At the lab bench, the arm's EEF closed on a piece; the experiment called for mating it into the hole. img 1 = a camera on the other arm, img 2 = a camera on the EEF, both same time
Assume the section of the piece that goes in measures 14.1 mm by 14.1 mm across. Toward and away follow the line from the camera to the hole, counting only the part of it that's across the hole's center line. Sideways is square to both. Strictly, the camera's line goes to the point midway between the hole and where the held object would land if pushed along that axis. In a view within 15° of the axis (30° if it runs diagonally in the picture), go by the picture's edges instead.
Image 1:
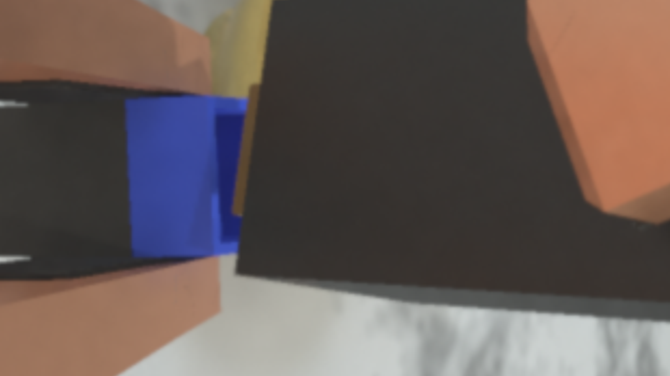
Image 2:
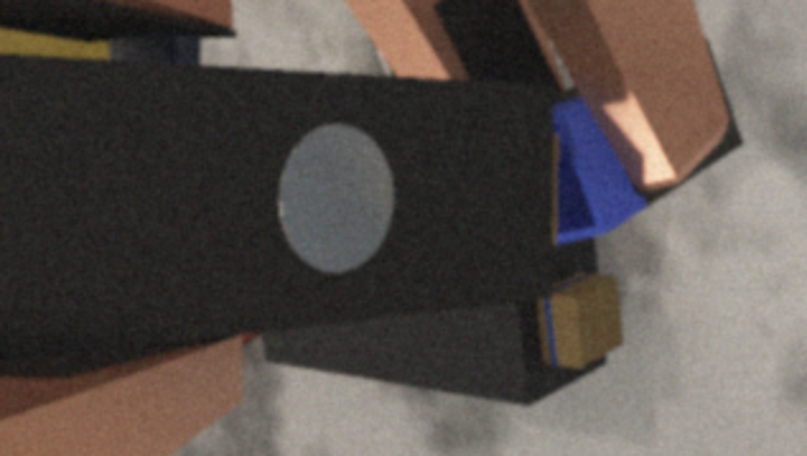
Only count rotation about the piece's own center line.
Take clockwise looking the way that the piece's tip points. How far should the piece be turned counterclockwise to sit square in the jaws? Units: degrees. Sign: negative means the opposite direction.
2.3
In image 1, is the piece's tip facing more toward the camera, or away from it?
away
